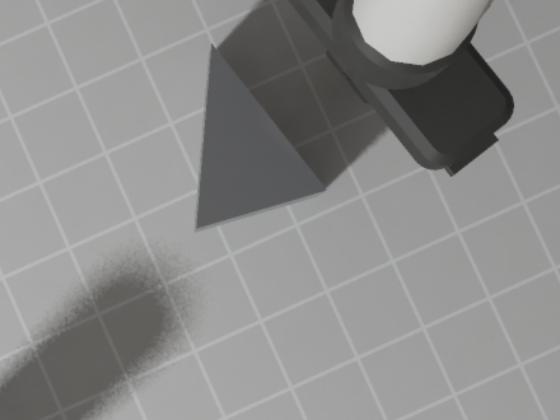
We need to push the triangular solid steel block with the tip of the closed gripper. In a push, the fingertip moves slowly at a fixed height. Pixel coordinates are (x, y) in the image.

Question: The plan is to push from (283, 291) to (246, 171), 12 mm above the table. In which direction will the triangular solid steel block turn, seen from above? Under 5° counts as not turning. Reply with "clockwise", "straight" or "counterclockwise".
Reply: straight
